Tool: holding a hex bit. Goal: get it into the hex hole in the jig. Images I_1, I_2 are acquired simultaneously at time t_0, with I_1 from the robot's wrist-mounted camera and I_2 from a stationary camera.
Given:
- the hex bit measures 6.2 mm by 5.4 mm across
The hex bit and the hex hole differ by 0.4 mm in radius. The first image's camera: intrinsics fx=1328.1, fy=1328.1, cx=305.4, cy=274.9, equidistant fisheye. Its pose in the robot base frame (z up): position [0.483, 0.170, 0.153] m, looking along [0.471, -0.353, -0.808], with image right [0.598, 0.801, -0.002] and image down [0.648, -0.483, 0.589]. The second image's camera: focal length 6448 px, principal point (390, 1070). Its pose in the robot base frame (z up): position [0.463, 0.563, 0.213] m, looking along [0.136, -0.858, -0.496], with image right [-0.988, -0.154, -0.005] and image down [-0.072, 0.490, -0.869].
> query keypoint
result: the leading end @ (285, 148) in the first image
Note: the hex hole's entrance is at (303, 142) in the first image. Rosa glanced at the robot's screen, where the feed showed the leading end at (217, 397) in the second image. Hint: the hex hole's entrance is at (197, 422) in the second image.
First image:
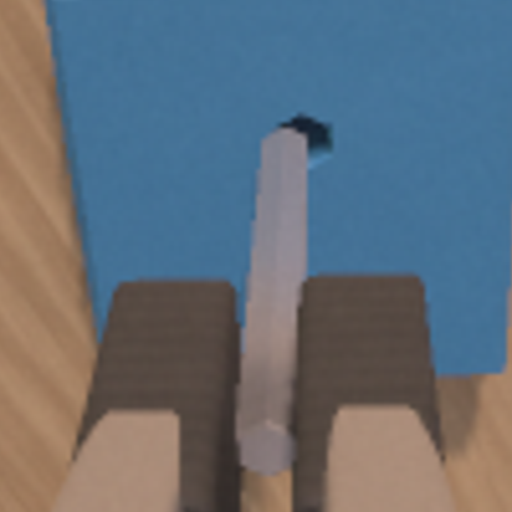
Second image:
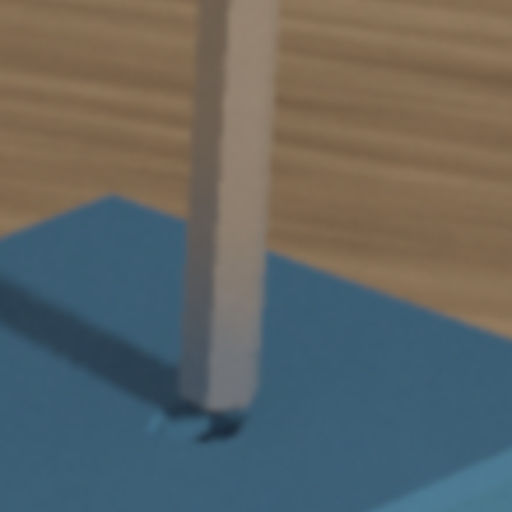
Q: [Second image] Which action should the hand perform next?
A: Tilt the hex bit's rear end 4° left and 3° farther from the camera, pivoting on its leading end. Shift the hex bit 1.6 mm left and 1.5 mm closer to the camera. Then push it straight in.
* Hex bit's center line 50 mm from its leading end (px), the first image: (271, 395)
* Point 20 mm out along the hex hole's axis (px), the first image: (303, 235)
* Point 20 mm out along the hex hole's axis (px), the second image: (191, 175)
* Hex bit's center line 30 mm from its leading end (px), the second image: (237, 31)
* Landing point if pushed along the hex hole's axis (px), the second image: (217, 414)
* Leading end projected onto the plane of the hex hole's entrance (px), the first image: (285, 142)
